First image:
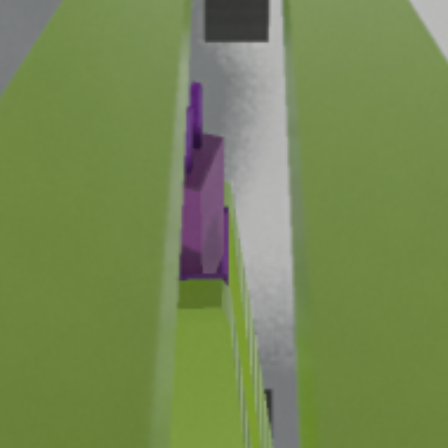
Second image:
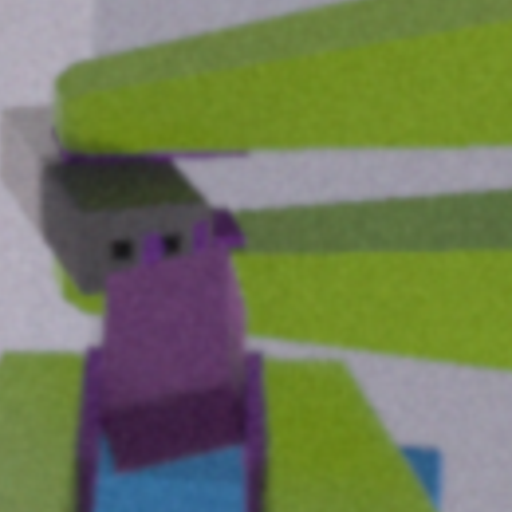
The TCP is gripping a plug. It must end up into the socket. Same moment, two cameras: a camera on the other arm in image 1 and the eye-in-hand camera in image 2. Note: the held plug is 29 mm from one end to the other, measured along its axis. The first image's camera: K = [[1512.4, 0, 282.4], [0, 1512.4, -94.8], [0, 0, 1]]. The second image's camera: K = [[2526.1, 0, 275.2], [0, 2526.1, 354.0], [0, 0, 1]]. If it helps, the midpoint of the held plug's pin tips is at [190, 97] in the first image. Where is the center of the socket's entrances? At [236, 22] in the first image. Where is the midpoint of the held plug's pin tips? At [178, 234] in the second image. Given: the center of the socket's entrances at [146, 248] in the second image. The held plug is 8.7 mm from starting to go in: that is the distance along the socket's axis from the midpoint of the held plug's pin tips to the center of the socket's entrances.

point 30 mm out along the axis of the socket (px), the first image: [235, 277]
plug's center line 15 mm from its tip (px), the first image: [193, 194]
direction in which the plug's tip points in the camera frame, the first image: [0.02, -0.78, -0.62]
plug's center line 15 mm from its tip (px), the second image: [175, 327]
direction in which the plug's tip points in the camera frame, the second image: [-0.02, -0.43, 0.90]
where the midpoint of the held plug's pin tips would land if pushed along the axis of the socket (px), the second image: [139, 187]
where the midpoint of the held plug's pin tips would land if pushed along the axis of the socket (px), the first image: [189, 19]

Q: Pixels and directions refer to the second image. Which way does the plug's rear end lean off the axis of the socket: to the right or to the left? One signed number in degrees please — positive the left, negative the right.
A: 19

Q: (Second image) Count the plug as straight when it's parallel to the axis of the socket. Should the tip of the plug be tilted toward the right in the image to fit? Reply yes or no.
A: no

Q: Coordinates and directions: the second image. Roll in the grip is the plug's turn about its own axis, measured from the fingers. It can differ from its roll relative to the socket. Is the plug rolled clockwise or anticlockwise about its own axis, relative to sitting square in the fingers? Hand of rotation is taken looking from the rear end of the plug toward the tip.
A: anticlockwise

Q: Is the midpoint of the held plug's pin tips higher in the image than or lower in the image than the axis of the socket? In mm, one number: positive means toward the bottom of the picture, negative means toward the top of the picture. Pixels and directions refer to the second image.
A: -5

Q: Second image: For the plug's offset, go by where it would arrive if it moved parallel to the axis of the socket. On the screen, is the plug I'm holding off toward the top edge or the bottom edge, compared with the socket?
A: top

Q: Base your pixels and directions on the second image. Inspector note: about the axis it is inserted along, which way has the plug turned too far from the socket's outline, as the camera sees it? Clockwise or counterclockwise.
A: counterclockwise

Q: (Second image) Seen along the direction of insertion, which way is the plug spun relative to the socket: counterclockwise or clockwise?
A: It's spun counterclockwise.
